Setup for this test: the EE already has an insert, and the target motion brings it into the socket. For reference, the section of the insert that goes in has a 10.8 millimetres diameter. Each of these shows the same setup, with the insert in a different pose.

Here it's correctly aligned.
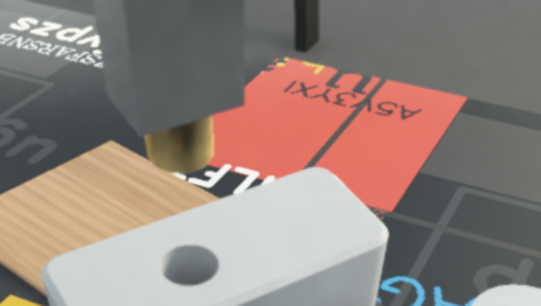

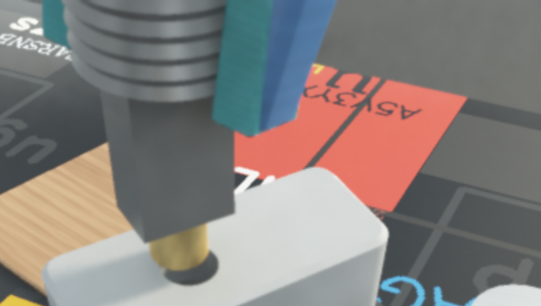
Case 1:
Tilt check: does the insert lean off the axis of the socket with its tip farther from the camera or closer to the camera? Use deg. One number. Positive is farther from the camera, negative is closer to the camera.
-3

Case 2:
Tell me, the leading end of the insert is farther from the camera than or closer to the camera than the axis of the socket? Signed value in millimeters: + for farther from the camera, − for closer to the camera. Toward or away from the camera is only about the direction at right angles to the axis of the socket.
1.4
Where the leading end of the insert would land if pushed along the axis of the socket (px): (180, 260)

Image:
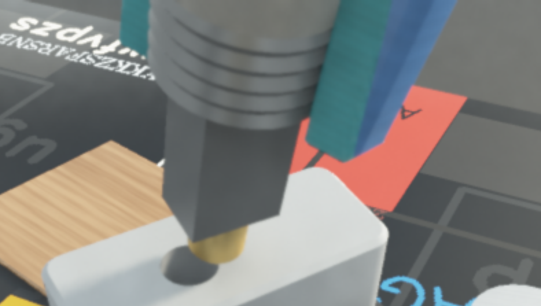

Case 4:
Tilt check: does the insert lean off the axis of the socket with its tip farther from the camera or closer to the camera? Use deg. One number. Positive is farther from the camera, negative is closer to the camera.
6

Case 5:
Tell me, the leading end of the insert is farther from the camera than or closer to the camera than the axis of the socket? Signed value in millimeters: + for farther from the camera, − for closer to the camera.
1.6
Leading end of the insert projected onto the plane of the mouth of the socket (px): (216, 257)

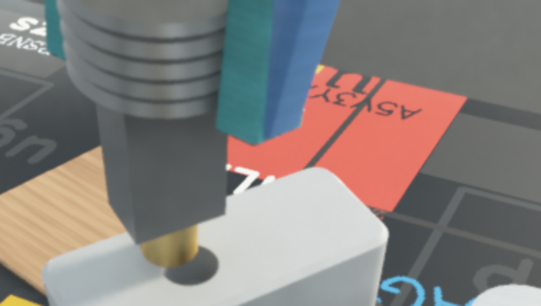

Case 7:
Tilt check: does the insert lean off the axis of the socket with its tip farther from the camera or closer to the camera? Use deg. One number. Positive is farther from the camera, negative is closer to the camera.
2

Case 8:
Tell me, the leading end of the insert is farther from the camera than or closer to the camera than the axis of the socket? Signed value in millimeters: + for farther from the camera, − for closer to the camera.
3.8
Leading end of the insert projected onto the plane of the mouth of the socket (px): (169, 252)
